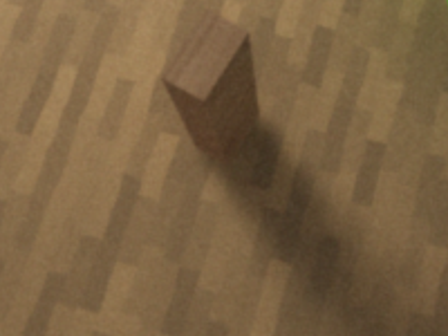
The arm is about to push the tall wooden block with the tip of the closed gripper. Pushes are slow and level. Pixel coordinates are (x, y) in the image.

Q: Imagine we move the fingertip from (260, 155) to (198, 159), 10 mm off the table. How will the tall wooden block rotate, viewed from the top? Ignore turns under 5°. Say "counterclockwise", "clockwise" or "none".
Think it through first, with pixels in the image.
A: In the image, it goes mostly left.
The center of mass is at (218, 99). Projected to the push's height, it's at (226, 126).
The push's line passes below the center of mass.
Pushing left, below the center of mass, turns it clockwise.
Answer: clockwise
